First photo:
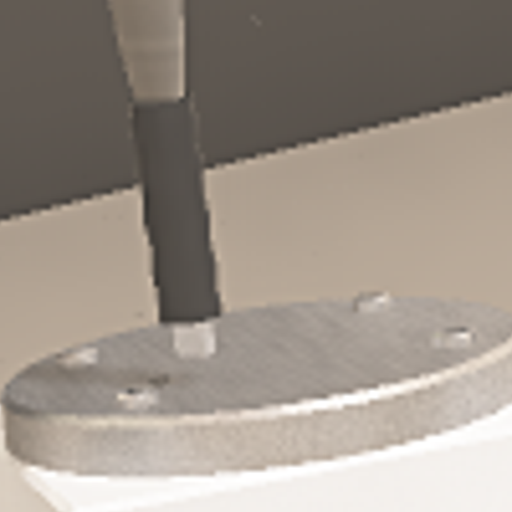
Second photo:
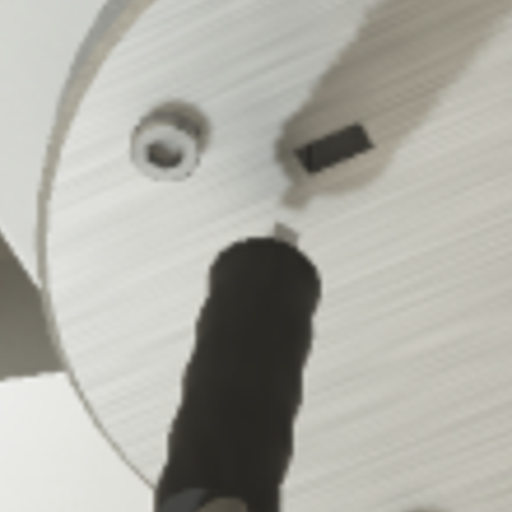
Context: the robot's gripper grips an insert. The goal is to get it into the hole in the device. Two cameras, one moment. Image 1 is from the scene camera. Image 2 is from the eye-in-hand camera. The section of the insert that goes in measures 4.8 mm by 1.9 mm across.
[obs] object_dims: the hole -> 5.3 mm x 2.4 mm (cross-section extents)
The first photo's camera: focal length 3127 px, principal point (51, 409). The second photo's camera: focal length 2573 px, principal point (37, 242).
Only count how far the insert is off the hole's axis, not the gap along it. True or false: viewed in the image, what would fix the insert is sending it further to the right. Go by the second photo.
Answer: True
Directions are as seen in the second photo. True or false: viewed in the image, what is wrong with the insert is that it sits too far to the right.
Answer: False
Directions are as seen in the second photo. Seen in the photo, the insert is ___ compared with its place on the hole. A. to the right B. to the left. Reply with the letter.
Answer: B
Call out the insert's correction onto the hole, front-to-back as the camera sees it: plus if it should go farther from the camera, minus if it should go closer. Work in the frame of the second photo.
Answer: -5.9 mm
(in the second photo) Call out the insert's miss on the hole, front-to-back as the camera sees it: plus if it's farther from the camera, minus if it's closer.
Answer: +5.9 mm
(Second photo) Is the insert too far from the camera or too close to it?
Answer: Too far from the camera, by 5.9 mm.
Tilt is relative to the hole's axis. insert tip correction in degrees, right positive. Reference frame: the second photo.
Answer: -5
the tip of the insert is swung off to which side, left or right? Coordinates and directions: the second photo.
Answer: right
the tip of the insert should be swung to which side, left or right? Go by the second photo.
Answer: left
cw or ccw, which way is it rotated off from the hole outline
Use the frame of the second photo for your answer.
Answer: ccw
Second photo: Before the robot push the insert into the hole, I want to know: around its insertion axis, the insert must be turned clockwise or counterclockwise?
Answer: Clockwise
